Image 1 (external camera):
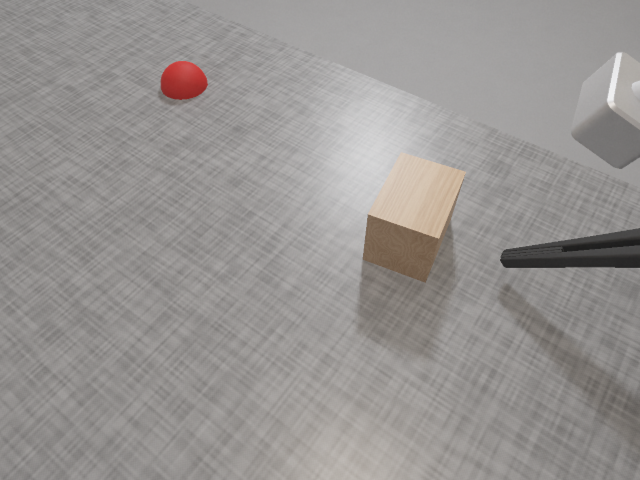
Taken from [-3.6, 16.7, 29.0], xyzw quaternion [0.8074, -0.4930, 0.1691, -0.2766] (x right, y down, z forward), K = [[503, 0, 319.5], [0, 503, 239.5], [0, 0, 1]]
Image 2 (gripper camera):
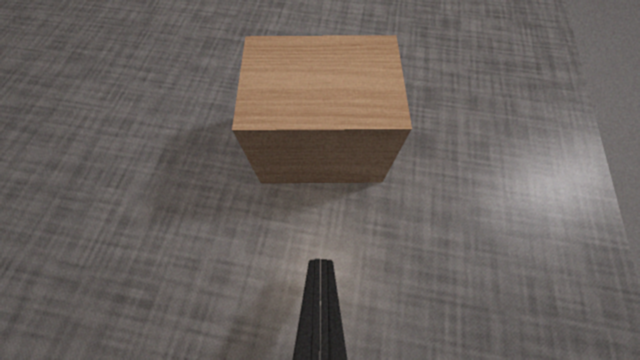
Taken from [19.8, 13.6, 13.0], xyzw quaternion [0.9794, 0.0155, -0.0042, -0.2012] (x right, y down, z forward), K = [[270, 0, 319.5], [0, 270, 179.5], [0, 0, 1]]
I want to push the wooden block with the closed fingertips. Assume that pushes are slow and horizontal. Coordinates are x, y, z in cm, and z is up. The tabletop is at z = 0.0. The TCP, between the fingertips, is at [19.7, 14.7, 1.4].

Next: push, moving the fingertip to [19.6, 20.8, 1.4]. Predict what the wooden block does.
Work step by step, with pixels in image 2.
The push goes from [320, 265] to [321, 138].
In image 2, it goes mostly up.
The center of mass is at [321, 117]. Projected to the push's height, it's at [321, 129].
The push's line passes through the center of mass.
Pushing up, through the center of mass, slides it with almost no turn.
Answer: It slides along with almost no turn.

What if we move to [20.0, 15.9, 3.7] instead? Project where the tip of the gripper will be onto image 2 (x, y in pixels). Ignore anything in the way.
[328, 224]

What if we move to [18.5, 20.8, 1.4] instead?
[300, 139]
